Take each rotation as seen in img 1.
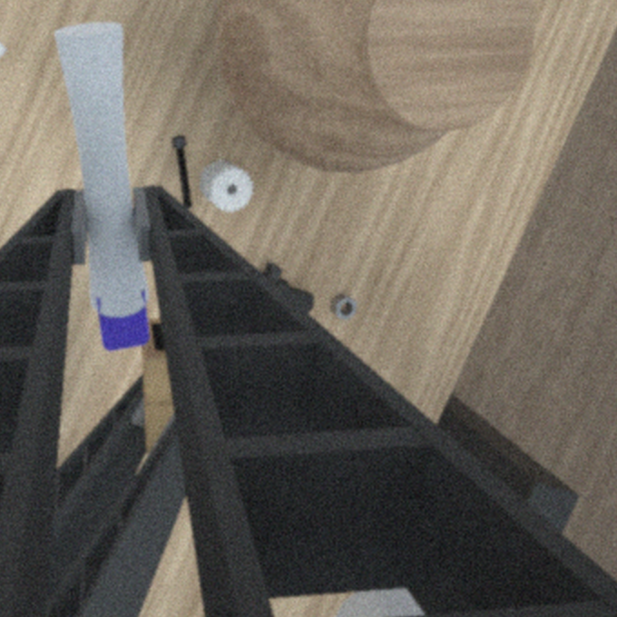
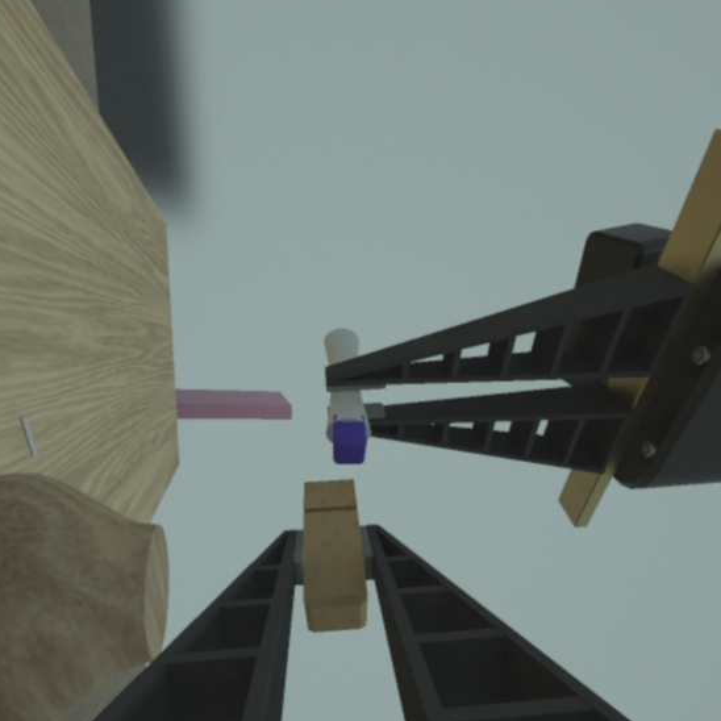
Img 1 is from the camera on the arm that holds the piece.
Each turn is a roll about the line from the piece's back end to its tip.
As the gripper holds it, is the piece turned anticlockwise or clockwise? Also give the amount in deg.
5 degrees anticlockwise

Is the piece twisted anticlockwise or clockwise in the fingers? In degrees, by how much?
5 degrees anticlockwise
